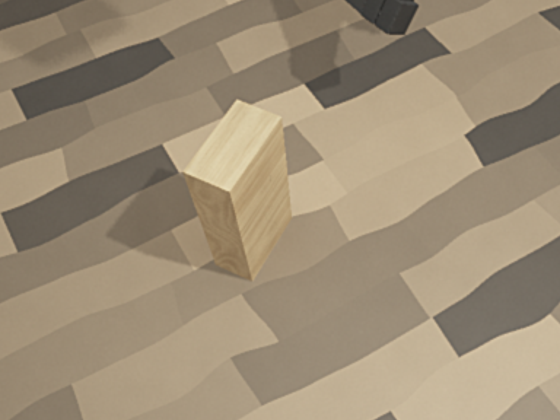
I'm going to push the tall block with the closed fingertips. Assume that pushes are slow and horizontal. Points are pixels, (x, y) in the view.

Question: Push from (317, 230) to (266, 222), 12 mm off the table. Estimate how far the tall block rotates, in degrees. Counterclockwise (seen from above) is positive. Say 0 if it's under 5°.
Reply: 29
